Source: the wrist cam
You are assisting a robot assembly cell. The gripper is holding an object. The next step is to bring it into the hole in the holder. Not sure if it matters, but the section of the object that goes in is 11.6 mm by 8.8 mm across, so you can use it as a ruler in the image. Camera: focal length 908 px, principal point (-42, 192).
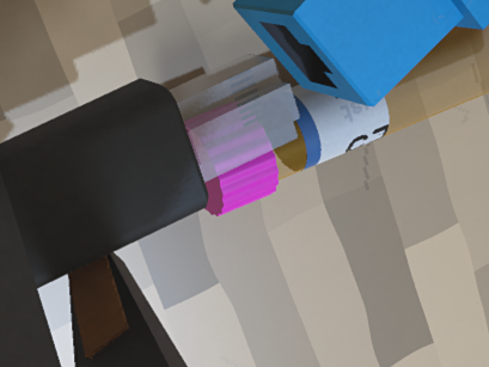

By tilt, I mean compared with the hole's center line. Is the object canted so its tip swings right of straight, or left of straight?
Right
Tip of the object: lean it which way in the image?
Left
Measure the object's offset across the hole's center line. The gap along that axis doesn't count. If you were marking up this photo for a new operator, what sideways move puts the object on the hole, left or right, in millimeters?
Left, 1.4 mm
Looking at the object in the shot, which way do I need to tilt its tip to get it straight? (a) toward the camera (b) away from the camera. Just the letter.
a
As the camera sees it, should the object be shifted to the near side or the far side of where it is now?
the near side
